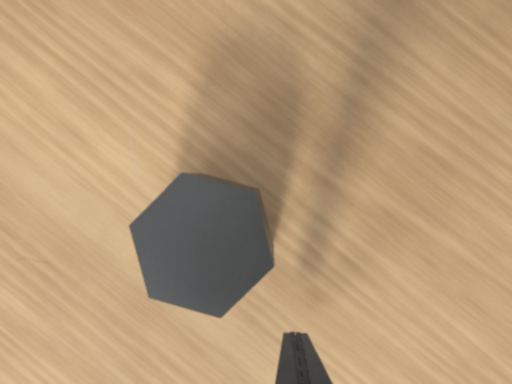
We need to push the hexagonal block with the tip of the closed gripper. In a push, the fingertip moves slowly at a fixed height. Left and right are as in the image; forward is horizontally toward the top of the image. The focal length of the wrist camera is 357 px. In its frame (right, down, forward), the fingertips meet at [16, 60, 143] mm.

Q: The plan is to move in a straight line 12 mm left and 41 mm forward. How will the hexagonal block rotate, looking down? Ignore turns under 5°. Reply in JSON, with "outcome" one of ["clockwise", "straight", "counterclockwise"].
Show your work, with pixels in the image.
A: The push goes from [294, 340] to [264, 237].
In the image, it goes mostly up.
The center of mass is at [211, 235].
The push's line passes right of the center of mass.
Pushing up, right of the center of mass, turns it counterclockwise.
Answer: {"outcome": "counterclockwise"}
